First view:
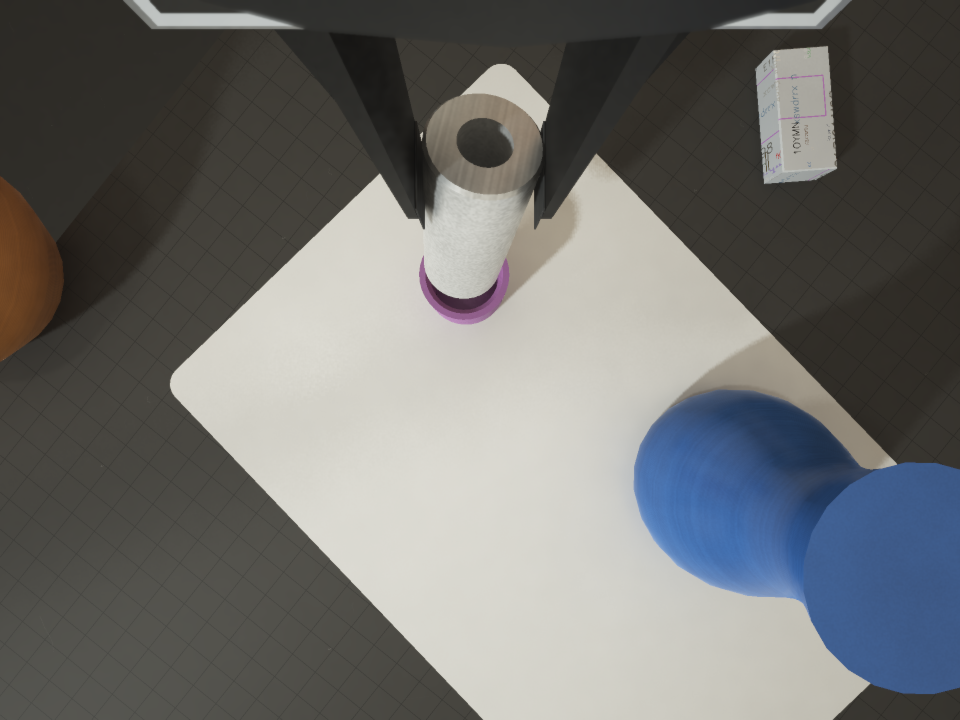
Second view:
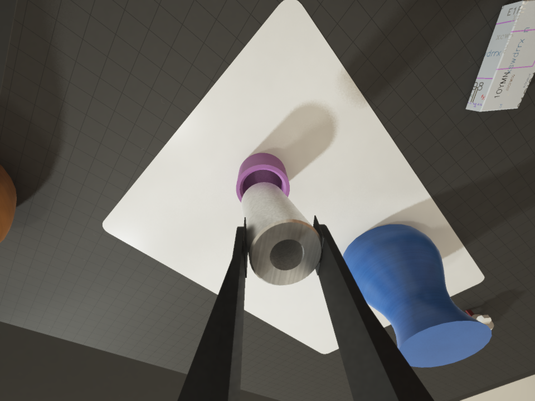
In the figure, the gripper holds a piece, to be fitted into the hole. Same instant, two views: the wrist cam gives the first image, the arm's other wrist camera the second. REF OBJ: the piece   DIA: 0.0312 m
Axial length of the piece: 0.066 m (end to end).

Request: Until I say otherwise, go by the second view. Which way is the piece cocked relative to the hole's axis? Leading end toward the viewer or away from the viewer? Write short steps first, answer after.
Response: Leading end at (263, 204)
50 mm back along its center line: (279, 237)
If it were straight, that would be at (266, 257)
The difference has a component of 16.6 px toward the viewer
At about 1.54 px/mm, that's 16.6 / 1.54 = 10.8 mm
Its tail end leans asin(10.8 / 50) = 12° that way, so its leading end points away from the viewer
Final answer: Away

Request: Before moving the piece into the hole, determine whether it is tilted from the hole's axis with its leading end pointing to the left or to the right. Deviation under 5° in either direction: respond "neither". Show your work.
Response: Leading end at (263, 204)
50 mm back along its center line: (279, 237)
If it were straight, that would be at (266, 257)
The difference has a component of 13.6 px to the right
At about 2.06 px/mm, that's 13.6 / 2.06 = 6.6 mm
Its tail end leans asin(6.6 / 50) = 8° that way, so its leading end points to the left
Final answer: Left
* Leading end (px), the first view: (462, 262)
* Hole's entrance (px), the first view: (464, 274)
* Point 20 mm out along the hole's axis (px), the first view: (462, 264)
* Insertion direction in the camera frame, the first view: [0.01, 0.00, 1.00]
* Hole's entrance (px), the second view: (263, 189)
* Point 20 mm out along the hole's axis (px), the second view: (263, 203)
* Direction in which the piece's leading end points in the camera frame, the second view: [-0.15, -0.30, 0.94]
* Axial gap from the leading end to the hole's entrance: 21.5 mm
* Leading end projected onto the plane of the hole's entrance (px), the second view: (263, 189)
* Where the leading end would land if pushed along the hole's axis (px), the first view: (464, 274)
